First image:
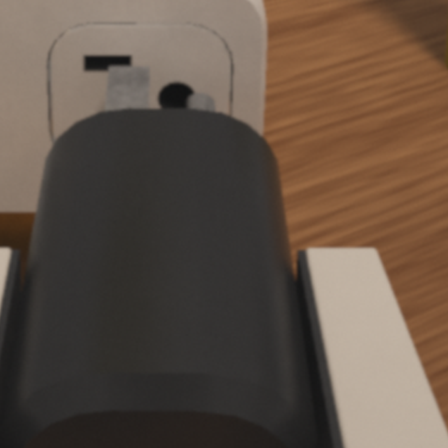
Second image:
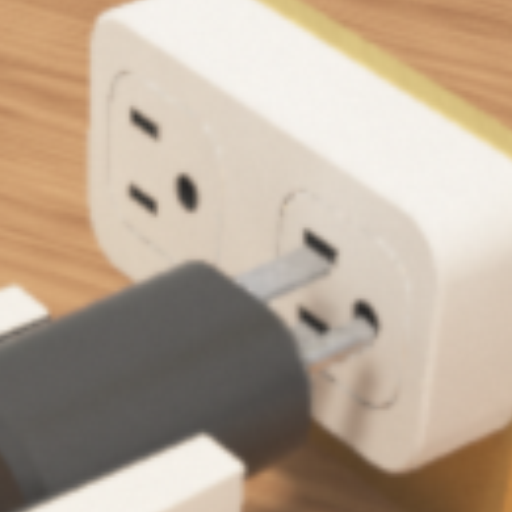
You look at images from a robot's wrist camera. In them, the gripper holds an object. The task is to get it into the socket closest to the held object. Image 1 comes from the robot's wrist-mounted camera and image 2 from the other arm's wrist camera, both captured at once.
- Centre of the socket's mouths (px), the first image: [140, 98]
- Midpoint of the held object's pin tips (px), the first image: [162, 103]
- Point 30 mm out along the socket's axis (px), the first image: [136, 224]
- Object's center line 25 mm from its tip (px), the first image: [160, 215]
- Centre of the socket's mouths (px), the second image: [339, 301]
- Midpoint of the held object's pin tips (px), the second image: [340, 313]
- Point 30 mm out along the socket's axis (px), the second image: [175, 370]
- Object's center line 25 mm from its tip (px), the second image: [201, 377]
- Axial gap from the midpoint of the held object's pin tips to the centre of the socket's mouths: 3 mm
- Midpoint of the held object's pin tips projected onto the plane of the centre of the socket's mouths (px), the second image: [355, 306]
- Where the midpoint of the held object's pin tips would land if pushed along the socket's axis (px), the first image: [162, 93]
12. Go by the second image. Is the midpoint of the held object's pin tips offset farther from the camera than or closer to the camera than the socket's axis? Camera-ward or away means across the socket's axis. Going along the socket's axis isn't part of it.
Closer
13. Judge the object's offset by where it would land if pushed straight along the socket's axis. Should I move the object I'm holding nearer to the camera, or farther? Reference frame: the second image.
I should move it farther.
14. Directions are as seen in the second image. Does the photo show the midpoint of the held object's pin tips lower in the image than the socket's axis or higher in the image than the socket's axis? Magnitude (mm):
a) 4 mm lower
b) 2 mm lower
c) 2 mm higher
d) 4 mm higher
b
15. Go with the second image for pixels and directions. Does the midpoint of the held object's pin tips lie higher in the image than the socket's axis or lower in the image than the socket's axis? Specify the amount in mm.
2 mm lower
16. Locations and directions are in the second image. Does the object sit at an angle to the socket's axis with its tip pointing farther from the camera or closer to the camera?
Closer
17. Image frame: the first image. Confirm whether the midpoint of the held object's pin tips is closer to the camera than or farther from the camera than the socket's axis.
Closer
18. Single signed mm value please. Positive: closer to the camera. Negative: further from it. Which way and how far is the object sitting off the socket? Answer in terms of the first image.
1
